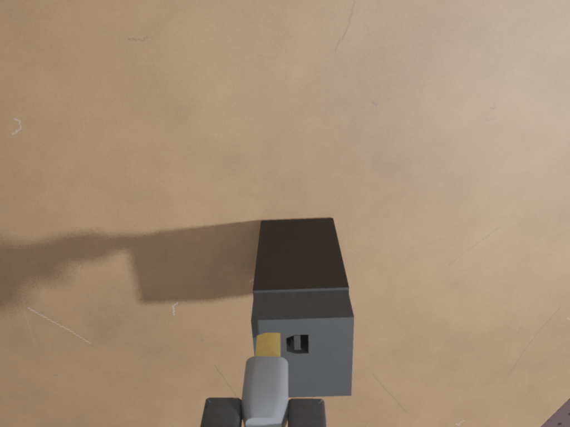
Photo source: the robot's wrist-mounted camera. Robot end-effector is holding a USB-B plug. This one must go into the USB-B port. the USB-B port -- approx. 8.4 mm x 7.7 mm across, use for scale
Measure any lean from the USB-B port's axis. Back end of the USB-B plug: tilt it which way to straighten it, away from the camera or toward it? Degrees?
Toward the camera, 2°

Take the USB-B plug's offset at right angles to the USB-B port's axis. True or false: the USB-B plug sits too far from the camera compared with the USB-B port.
False

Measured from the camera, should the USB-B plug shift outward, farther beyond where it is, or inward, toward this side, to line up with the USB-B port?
Outward
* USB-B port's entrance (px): (297, 344)
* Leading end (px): (268, 341)
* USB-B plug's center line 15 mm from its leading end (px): (266, 380)
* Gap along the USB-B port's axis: 7.7 mm
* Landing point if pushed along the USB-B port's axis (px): (269, 325)
